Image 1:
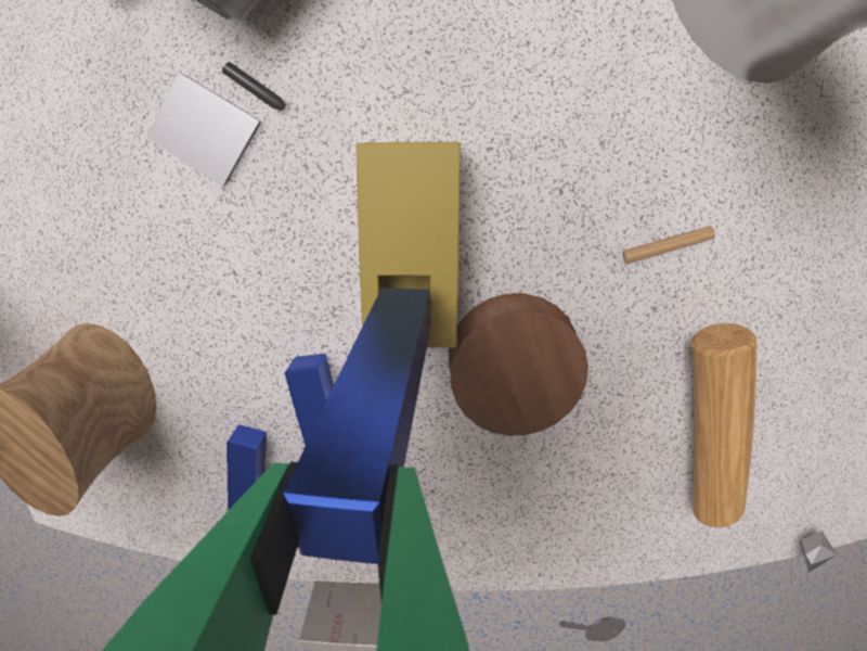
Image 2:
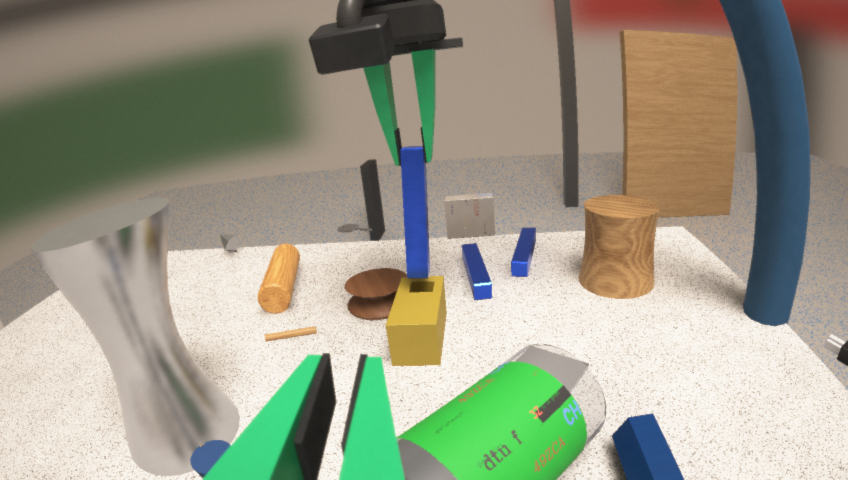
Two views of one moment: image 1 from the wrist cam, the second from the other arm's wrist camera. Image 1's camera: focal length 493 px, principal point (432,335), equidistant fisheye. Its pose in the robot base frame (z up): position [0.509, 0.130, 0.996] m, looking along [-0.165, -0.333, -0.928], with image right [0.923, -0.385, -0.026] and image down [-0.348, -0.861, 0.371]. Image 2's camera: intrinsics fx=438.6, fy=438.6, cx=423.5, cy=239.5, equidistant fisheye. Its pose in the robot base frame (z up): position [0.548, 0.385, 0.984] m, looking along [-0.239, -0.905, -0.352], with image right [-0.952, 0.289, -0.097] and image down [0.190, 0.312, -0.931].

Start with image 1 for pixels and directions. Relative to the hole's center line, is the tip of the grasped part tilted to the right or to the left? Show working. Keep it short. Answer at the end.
Tip at (406,310)
50 mm back along its center line: (381,387)
If it were straight, that would be at (390,376)
The difference has a component of 7.0 px to the left
At about 4.07 px/mm, that's 7.0 / 4.07 = 1.7 mm
Its rear end leans asin(1.7 / 50) = 2° that way, so its tip points to the right
Answer: right

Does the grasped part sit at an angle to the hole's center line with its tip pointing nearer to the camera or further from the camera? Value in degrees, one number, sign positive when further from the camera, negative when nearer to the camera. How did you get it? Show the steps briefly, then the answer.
Tip at (406,310)
50 mm back along its center line: (381,387)
If it were straight, that would be at (390,376)
The difference has a component of 13.7 px further from the camera
At about 3.59 px/mm, that's 13.7 / 3.59 = 3.8 mm
Its rear end leans asin(3.8 / 50) = 4° that way, so its tip points nearer to the camera
Answer: -4
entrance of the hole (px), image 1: (404,300)
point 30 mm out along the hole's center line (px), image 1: (396,331)
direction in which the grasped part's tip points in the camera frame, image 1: [0.08, -0.43, 0.90]
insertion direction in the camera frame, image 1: [0.03, -0.37, 0.93]
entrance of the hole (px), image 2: (421,286)
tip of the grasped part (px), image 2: (418,275)
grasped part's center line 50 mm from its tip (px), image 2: (415,212)
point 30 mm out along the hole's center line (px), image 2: (417,251)
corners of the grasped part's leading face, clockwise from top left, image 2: (411,271), (428,271), (427,278), (408,278)
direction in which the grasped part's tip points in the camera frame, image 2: [0.04, 0.95, 0.30]
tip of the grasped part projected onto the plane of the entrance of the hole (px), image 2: (420,286)
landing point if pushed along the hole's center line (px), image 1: (408,301)
